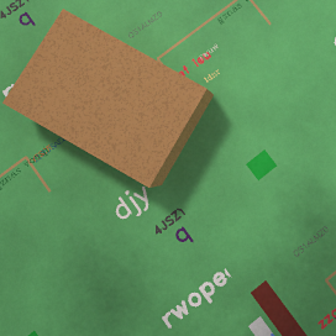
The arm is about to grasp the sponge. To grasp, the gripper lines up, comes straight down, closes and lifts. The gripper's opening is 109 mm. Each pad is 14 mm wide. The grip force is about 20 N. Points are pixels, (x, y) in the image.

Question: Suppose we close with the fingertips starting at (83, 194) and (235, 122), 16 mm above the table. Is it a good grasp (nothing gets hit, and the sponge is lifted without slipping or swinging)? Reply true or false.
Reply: false
